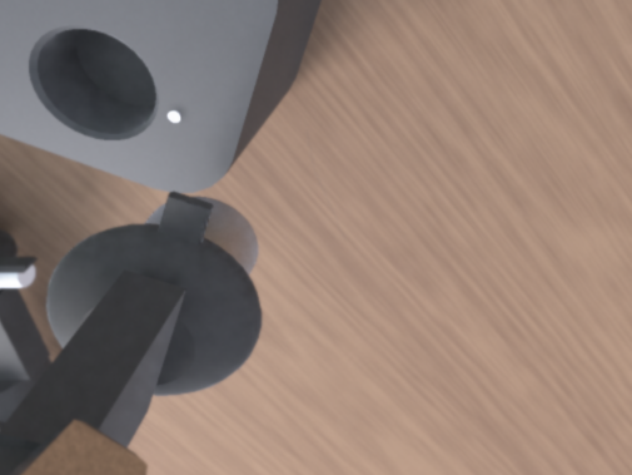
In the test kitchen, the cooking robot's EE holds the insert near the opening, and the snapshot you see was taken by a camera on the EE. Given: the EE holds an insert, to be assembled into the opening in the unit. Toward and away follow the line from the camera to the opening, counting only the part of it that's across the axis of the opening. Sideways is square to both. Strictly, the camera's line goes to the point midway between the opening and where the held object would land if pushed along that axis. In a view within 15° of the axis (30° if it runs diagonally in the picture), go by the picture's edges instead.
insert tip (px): [204, 240]
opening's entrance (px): [94, 85]
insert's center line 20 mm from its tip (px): [148, 326]
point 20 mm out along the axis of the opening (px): [7, 149]
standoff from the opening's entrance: 8.4 mm
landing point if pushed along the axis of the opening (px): [225, 210]
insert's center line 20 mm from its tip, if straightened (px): [140, 331]

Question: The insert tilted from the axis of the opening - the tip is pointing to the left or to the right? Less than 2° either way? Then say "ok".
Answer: ok

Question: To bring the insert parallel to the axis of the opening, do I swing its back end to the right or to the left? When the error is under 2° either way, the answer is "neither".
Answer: neither

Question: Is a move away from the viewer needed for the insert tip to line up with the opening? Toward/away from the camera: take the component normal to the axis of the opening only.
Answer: no

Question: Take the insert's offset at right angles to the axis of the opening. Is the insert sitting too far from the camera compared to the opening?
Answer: Yes

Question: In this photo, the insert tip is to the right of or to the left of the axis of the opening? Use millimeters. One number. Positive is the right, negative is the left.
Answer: 28.7

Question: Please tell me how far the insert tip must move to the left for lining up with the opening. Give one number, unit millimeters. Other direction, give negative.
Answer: 28.7

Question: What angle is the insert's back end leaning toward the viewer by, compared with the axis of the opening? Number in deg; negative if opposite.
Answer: 5

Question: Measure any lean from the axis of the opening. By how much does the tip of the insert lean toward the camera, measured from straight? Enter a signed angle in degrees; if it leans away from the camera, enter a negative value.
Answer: -5°
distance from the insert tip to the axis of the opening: 29.0 mm
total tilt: 5°
